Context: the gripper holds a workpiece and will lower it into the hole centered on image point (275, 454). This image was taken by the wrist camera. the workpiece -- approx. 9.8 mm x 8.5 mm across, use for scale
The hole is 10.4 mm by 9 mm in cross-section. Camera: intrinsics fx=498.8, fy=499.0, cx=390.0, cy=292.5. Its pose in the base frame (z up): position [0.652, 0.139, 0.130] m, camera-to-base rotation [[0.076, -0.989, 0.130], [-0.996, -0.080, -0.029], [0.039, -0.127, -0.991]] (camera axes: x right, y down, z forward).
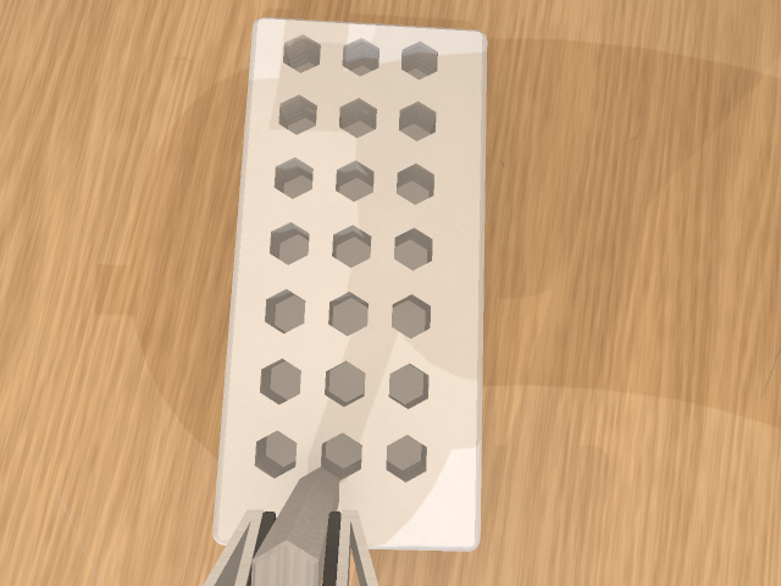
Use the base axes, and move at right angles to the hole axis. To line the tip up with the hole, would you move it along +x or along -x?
+x
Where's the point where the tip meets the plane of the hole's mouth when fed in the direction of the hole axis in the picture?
(320, 487)
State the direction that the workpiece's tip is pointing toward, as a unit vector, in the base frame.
[0.00, 0.00, -1.00]
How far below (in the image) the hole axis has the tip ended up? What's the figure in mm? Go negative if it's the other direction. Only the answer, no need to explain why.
7.1
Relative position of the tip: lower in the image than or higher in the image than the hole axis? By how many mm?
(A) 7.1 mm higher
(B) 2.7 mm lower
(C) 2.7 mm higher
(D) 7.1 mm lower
D
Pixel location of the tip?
(319, 490)
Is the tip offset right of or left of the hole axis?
Right
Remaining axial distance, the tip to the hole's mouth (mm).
Unclear from nearly end-on: probably 0 to 5 mm. A look from the side would help.
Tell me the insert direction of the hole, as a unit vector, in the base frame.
[0.00, 0.00, -1.00]
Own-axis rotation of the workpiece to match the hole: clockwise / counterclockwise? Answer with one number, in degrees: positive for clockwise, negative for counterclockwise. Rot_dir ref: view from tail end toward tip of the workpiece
1
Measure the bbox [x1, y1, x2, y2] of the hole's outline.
[254, 431, 296, 477]
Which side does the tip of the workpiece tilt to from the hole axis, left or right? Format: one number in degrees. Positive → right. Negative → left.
0
